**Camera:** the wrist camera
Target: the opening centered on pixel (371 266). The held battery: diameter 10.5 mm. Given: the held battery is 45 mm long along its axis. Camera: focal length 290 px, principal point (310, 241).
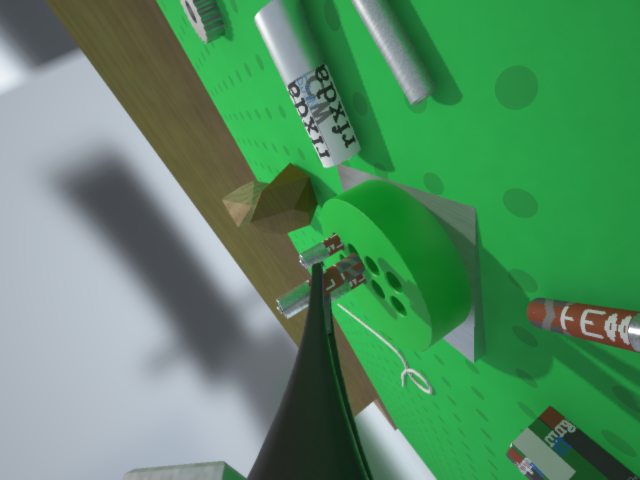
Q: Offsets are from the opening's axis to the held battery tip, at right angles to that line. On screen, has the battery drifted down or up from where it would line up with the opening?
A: Up
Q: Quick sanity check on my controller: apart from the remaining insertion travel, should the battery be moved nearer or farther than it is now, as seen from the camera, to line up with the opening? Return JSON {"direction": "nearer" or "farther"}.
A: {"direction": "farther"}
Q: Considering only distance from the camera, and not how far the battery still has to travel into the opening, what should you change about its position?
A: Move it farther from the camera
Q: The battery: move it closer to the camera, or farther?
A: Farther
